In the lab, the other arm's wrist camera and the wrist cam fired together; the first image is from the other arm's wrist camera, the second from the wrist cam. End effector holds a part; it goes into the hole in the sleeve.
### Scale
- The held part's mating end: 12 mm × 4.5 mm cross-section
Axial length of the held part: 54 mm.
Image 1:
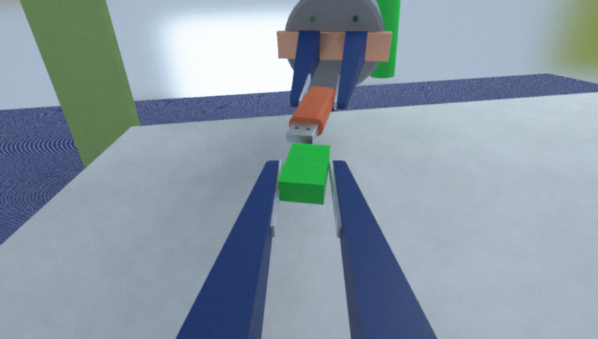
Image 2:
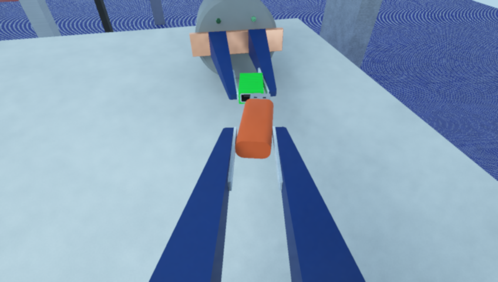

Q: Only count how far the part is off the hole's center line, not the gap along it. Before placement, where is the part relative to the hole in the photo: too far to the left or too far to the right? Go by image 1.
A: It's too far to the left.
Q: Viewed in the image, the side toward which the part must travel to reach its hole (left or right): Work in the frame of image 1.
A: Right
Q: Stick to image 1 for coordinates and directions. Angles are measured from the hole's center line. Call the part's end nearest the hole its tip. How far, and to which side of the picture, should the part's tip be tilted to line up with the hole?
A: 4° to the right
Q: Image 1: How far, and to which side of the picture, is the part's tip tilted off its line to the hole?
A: 4° to the left
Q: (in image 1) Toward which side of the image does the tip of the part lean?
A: Left
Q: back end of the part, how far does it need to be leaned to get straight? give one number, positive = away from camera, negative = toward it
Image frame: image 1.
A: +3°
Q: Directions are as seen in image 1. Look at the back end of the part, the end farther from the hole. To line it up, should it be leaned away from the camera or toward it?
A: Away
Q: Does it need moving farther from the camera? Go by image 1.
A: Yes.
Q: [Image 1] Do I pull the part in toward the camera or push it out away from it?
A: Push it out away from the camera, 1.9 mm.
